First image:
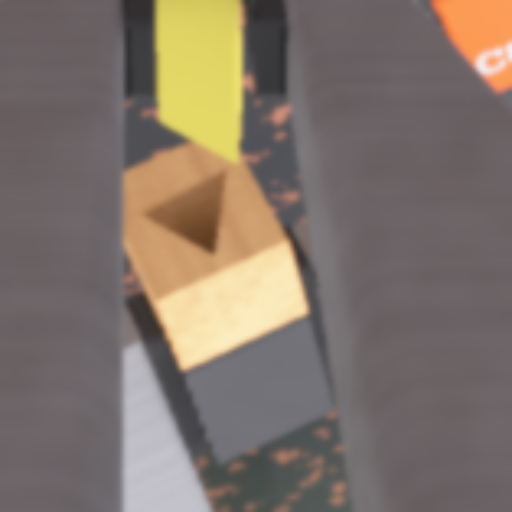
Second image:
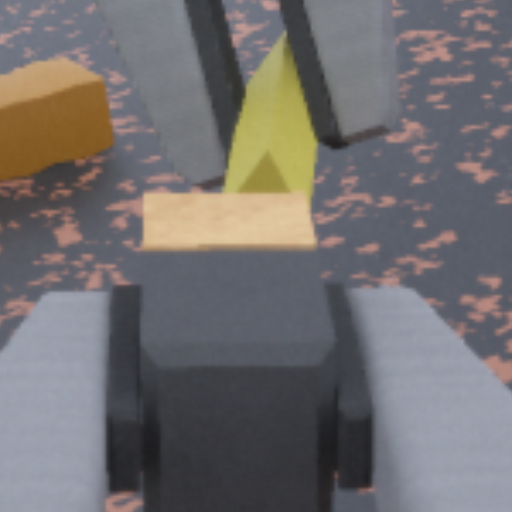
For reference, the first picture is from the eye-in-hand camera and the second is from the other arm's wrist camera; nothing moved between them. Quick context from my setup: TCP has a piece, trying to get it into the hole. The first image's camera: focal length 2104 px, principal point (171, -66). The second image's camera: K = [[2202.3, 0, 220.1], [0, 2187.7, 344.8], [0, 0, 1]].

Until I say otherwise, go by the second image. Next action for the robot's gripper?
Swing the piece's back end 7° left and 6° to the far side, pivoting on its tip. Roll it 3° clockwise, as seen from its back end. Shift the piece 4.1 mm left and 1.8 mm to the far side. Then slide it straight in.
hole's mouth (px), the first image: (192, 211)
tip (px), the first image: (213, 123)
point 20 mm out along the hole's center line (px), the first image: (149, 84)
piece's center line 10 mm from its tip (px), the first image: (210, 60)
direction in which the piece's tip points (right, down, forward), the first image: [0.04, 0.59, 0.81]
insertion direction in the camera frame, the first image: [0.19, 0.63, 0.75]
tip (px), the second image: (264, 197)
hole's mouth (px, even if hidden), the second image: (224, 277)
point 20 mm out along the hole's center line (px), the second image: (218, 202)
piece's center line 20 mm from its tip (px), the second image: (278, 109)
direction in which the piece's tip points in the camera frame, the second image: [-0.08, 0.47, -0.88]
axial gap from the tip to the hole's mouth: 14.2 mm
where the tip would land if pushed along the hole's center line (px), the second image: (272, 250)
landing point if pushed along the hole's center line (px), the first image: (240, 212)
